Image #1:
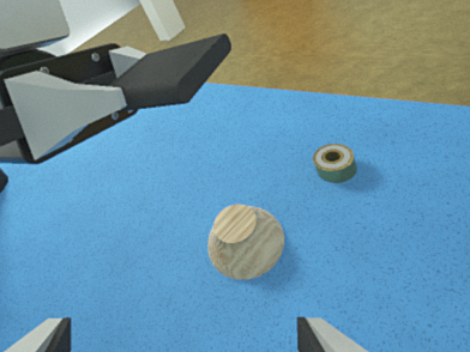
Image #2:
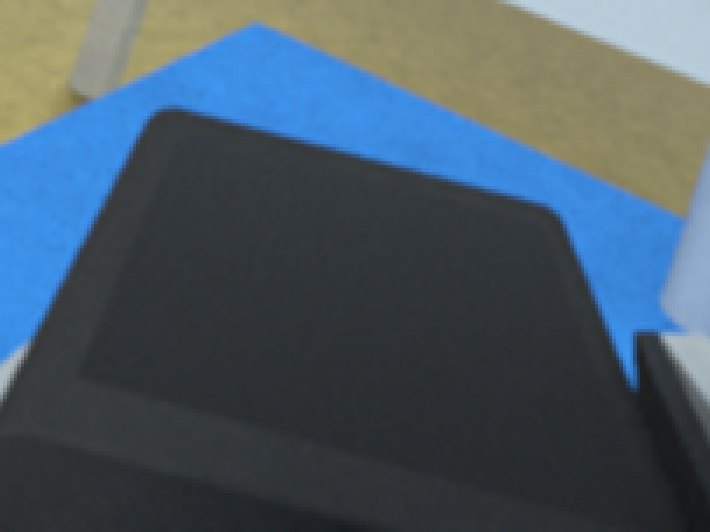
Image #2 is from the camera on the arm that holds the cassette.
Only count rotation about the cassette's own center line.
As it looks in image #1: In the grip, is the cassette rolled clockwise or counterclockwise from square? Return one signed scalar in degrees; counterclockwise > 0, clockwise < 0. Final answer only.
15

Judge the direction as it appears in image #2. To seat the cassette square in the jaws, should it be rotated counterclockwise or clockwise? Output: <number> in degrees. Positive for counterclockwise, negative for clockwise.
15
